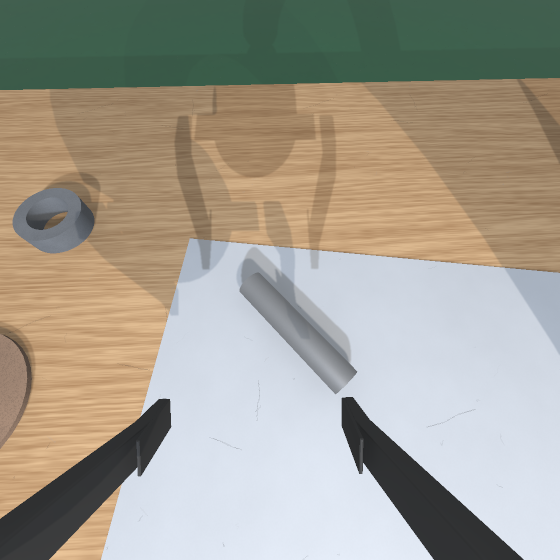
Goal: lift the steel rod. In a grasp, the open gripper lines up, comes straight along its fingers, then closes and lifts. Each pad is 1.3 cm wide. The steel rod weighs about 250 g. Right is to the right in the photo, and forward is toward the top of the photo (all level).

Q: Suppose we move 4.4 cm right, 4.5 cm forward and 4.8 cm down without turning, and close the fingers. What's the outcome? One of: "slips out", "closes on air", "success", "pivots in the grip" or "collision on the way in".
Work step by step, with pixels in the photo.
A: Open fingertips: (272, 338) and (388, 338)
Their height above the table: 1.9 cm
Way in: clear.
The fingers overlap it by 0.6 cm from their tips.
They meet a corner or a slope.
That's too steep for friction to hold.
Answer: slips out

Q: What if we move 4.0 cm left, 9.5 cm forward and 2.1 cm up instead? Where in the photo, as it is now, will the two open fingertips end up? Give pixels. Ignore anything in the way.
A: (108, 210) and (255, 209)

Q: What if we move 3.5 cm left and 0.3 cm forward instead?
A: (94, 406) and (263, 404)

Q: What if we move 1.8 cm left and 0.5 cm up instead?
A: (125, 412) and (302, 411)

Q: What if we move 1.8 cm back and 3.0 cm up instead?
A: (132, 473) and (363, 470)

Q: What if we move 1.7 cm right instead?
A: (208, 412) and (378, 411)

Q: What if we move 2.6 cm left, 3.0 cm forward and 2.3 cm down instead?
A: (145, 354) and (281, 353)

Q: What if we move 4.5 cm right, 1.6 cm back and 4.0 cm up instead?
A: (267, 469) and (519, 467)
